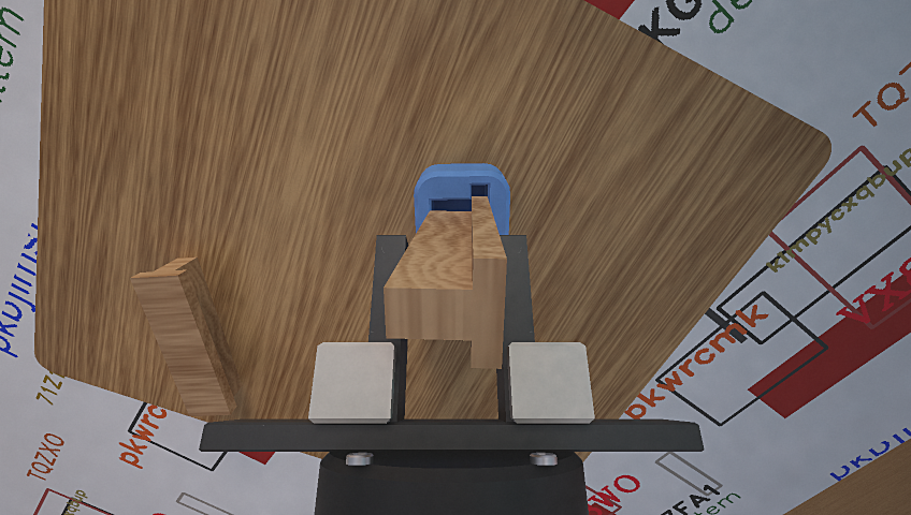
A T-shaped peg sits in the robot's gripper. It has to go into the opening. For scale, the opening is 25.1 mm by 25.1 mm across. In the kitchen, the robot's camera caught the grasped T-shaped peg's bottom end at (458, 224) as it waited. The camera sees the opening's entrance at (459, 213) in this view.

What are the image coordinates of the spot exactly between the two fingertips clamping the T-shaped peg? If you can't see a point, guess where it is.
(451, 245)
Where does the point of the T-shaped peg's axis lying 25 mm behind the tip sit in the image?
(455, 238)
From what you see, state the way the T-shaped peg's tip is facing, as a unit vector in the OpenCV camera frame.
[0.05, -0.28, 0.96]
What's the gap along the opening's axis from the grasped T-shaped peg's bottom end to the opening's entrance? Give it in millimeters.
9.2 mm
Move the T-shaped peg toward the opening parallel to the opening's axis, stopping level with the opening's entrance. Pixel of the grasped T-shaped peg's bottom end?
(458, 218)
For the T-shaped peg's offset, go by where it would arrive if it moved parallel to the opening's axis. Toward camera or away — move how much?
2.2 mm toward the camera.
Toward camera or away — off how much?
2.2 mm away from the camera.
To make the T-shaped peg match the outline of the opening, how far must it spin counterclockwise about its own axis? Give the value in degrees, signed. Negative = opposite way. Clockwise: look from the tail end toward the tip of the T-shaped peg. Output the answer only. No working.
1
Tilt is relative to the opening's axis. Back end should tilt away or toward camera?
away
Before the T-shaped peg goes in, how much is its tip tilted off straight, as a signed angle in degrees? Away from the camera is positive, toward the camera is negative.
+5°
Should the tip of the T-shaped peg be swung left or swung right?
It should be swung left.
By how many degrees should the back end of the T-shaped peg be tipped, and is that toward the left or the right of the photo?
2°, toward the right.
